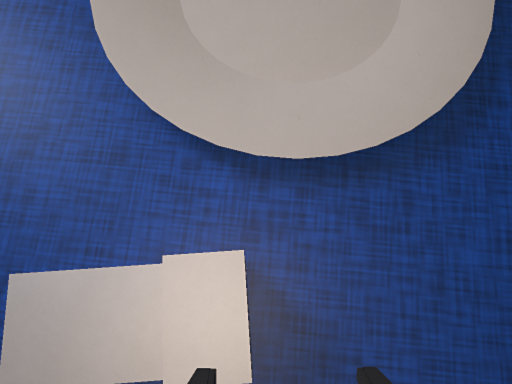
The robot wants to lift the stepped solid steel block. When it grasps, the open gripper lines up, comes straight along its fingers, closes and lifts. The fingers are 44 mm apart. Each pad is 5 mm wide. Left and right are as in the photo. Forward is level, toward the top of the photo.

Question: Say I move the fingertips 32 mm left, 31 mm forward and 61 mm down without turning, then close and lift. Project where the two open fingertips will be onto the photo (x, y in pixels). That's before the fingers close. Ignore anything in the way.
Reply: (163, 284) and (255, 284)

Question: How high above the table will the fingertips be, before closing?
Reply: 18 mm

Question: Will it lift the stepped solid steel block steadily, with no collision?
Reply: Yes
